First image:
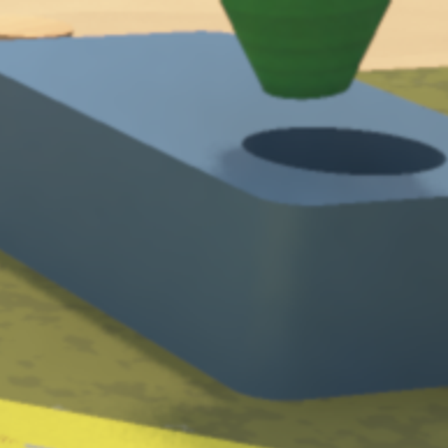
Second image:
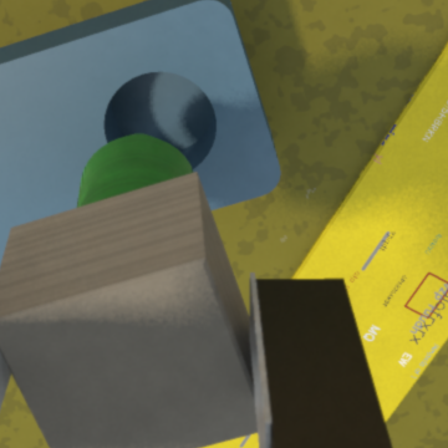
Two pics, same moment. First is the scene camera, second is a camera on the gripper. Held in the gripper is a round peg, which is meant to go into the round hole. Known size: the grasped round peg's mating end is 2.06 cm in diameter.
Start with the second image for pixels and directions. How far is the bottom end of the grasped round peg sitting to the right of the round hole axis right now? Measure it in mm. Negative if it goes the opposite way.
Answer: -3
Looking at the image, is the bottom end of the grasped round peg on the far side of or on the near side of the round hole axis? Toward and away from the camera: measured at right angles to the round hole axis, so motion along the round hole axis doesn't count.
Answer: far side
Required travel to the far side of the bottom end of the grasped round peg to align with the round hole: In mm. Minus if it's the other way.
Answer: -5
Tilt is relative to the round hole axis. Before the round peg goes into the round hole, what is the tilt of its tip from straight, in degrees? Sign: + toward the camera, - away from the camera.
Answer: +7°
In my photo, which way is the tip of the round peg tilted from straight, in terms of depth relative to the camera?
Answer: Toward the camera
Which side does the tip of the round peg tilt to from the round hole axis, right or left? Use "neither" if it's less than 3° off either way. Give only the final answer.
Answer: left
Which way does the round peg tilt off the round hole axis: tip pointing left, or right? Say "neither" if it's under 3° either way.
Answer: left
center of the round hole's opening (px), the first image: [343, 150]
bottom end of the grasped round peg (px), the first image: [306, 87]
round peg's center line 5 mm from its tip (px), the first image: [306, 43]
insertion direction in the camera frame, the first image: [-0.02, 0.92, 0.38]
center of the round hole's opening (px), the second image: [160, 126]
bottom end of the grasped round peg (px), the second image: [139, 156]
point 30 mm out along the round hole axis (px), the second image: [152, 182]
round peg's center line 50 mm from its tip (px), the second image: [134, 320]
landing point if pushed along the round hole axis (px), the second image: [141, 145]
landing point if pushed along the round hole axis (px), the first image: [299, 141]
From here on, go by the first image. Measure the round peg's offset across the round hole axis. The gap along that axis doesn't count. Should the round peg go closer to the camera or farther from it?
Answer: Closer
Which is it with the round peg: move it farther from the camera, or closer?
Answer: Move it closer to the camera, 3 mm.
